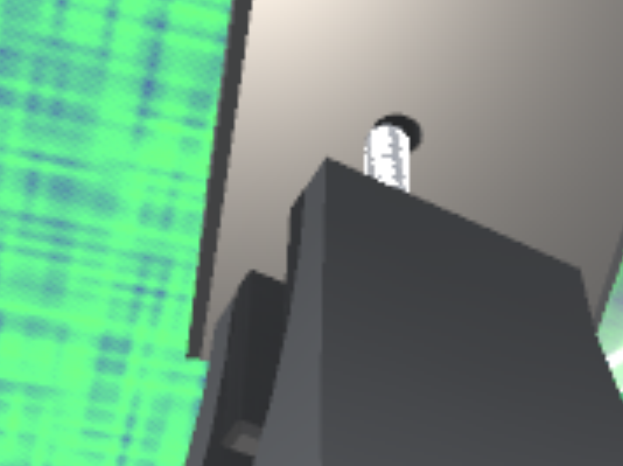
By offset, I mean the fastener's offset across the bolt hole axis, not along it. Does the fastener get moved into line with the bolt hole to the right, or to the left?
right
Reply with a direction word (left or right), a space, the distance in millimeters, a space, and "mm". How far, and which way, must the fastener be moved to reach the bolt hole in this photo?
right 0.7 mm
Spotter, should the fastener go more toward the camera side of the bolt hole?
No
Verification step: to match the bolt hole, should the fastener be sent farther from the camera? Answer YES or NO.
YES
